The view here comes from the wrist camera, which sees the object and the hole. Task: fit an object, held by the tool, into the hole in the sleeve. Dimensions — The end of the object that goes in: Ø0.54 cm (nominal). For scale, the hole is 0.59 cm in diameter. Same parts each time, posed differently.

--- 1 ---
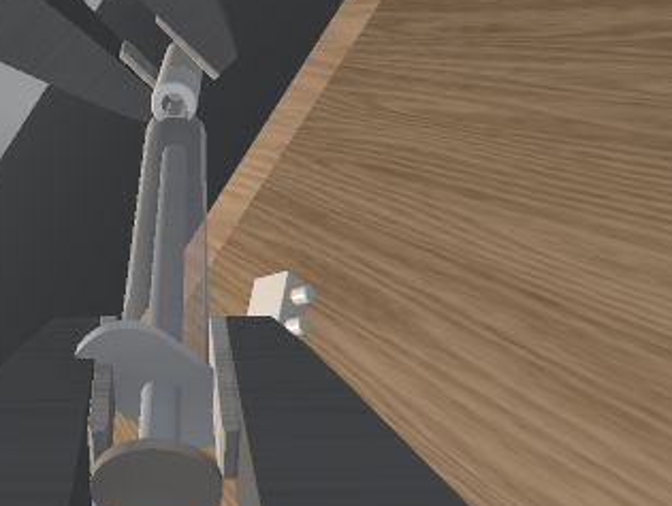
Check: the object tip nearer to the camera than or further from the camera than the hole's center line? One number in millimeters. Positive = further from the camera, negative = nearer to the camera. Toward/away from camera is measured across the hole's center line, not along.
-2.6

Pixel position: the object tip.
(177,108)

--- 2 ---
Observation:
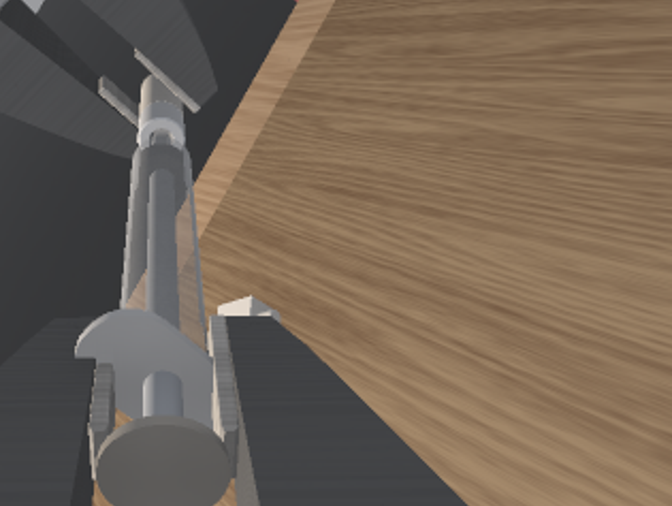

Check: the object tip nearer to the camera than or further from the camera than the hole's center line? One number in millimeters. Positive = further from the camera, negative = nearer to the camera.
0.0

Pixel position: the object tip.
(161,140)
